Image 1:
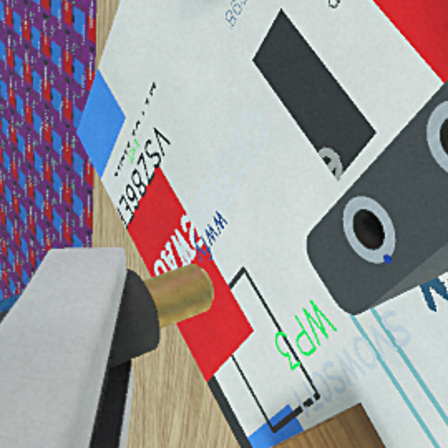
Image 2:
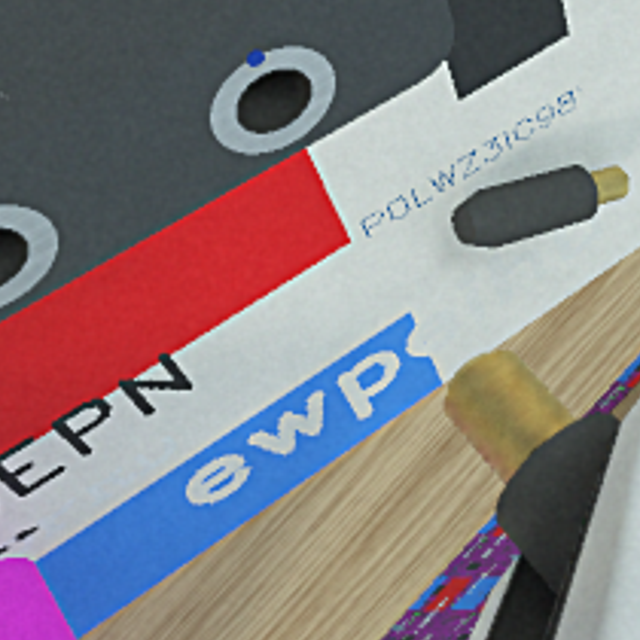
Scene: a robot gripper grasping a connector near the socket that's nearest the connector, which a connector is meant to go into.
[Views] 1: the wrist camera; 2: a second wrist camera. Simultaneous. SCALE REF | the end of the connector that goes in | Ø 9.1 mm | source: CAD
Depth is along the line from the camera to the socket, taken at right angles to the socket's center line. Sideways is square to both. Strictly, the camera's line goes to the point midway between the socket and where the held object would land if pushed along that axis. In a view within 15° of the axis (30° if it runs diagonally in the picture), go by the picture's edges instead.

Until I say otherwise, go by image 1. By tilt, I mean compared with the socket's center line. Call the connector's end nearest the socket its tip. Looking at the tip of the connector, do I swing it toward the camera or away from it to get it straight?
Away
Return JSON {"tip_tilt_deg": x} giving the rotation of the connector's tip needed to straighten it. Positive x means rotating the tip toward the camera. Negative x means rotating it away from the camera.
{"tip_tilt_deg": -2}
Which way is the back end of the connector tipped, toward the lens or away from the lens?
Away from the lens
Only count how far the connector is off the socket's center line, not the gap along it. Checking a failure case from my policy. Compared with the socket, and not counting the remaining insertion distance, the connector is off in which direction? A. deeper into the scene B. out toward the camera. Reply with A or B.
B
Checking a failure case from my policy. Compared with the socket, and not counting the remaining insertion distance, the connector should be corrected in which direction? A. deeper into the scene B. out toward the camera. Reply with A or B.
A
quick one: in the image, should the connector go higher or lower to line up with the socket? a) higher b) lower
b
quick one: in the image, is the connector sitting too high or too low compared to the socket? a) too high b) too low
a
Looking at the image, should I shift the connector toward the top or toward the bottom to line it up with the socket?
Shift it toward the bottom of the image.
